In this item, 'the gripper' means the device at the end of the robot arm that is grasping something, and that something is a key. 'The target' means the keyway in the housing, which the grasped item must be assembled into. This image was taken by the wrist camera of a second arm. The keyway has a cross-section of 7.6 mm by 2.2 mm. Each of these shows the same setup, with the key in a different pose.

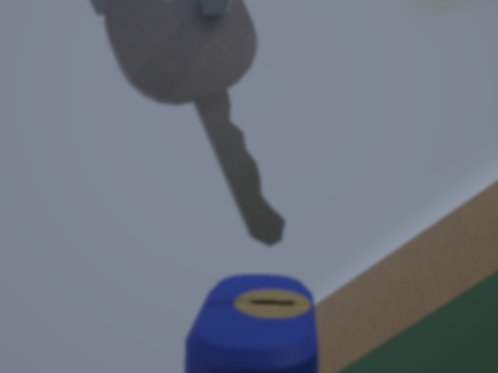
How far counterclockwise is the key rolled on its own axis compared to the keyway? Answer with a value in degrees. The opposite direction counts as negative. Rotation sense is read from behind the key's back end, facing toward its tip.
25
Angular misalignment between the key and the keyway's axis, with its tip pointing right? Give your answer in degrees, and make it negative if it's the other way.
24
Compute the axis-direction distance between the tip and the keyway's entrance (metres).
0.009 m

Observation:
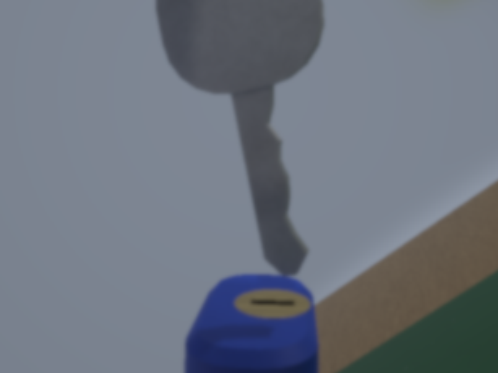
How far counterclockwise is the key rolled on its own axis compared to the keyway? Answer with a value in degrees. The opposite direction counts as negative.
-14
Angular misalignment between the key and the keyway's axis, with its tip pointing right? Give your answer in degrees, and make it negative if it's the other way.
12
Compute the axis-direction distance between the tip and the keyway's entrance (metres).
0.008 m

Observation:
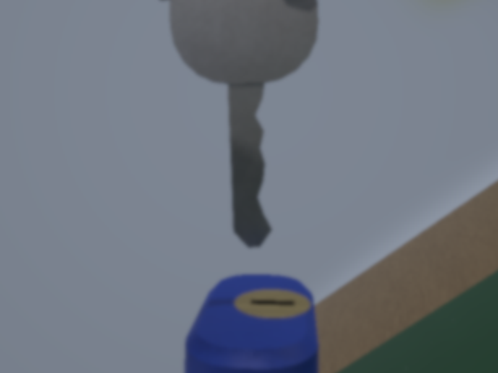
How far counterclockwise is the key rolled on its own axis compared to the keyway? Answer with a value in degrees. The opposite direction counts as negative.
9
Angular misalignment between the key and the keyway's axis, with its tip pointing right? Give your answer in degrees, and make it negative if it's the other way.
3
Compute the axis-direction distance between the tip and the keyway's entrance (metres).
0.009 m

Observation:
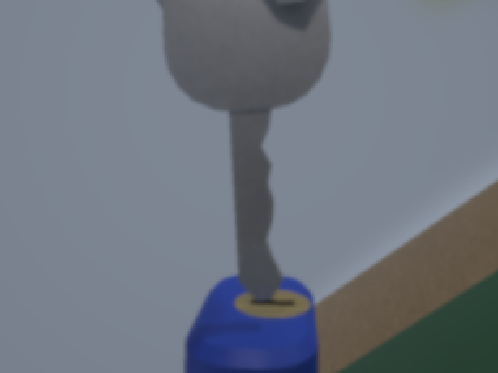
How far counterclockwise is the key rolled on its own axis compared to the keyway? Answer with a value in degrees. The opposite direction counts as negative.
0
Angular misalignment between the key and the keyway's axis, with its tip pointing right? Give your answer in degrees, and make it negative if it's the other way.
4
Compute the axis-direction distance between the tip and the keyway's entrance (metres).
0.004 m

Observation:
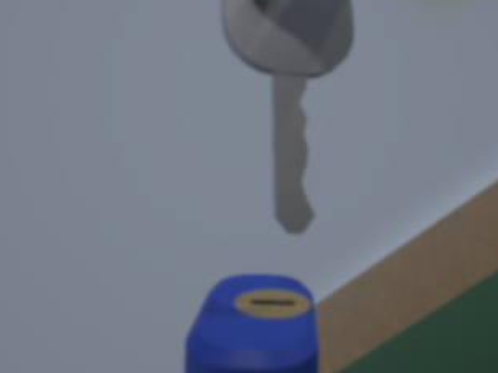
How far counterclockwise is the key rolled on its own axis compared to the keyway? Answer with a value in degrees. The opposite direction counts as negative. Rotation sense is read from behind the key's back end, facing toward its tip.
20
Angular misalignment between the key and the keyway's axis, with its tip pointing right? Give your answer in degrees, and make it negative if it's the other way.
1
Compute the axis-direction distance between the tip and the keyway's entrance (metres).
0.012 m

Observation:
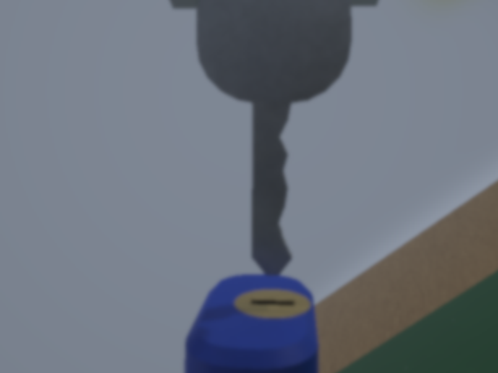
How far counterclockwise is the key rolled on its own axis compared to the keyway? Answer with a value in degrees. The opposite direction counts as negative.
0
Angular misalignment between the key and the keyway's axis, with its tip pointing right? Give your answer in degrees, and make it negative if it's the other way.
0
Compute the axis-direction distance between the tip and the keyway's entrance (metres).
0.005 m

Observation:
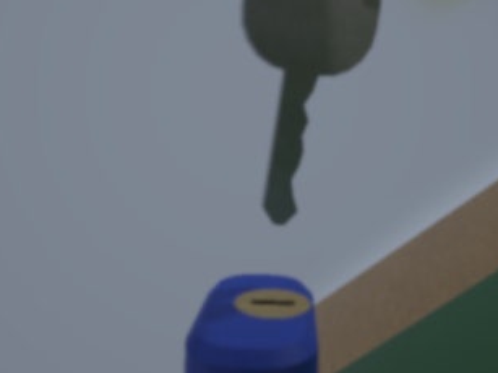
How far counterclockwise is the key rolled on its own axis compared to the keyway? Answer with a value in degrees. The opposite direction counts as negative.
19
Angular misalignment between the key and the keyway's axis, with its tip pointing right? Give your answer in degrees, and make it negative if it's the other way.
-9
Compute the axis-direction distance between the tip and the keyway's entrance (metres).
0.012 m

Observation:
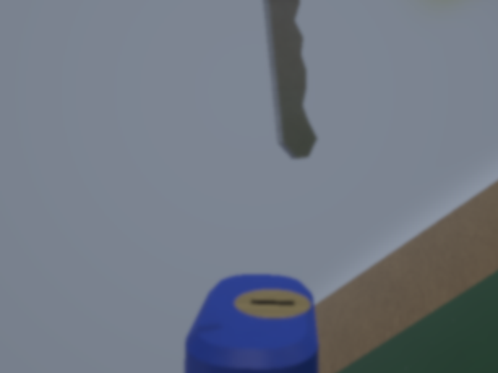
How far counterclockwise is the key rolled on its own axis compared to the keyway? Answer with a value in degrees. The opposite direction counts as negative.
33
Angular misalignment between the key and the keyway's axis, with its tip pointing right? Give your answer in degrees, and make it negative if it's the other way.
6
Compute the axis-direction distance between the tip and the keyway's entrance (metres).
0.025 m
